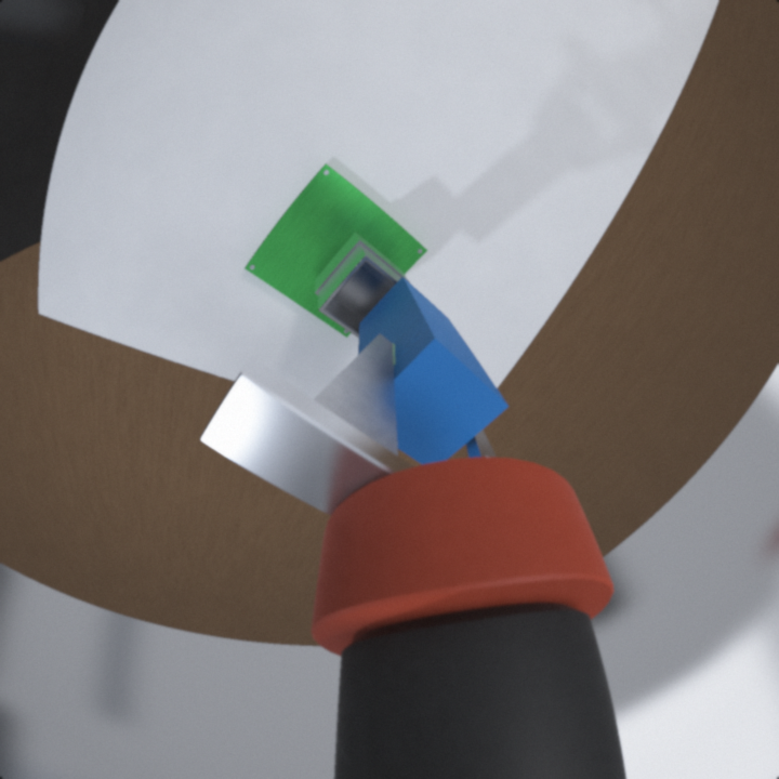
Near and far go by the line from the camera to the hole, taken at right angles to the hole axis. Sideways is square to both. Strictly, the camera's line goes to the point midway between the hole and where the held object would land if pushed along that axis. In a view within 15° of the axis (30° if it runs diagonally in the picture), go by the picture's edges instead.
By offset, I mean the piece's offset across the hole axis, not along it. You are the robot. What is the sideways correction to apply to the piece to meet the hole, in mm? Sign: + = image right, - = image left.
-17 mm
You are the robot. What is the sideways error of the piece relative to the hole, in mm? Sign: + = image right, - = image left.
+17 mm
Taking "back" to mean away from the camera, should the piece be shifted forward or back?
forward
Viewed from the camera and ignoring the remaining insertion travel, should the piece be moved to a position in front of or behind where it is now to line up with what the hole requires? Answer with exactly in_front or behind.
in_front
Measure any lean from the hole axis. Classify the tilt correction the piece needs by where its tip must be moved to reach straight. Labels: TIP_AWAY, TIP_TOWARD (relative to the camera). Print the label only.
TIP_TOWARD
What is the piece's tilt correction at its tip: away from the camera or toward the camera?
The tip needs 9.1° toward the camera.
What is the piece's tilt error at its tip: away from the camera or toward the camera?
The tip is off by 9.1° away from the camera.
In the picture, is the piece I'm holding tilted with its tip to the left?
No
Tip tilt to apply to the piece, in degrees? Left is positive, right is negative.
+3.7°
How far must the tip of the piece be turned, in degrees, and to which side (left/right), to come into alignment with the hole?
3.7 degrees, left
